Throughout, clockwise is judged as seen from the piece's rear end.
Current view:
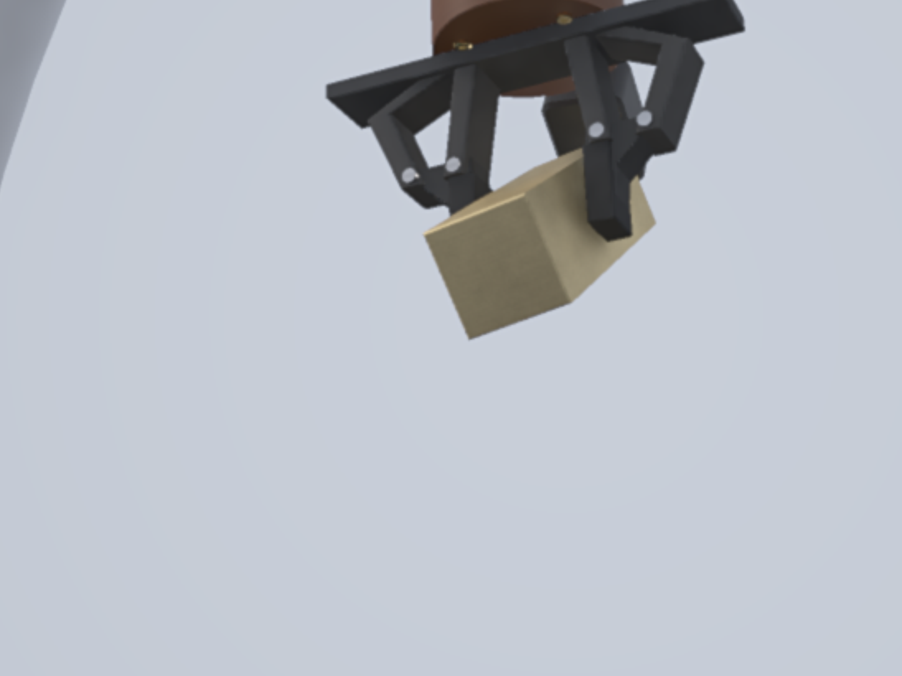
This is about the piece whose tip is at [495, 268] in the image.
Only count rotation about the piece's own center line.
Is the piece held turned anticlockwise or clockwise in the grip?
clockwise
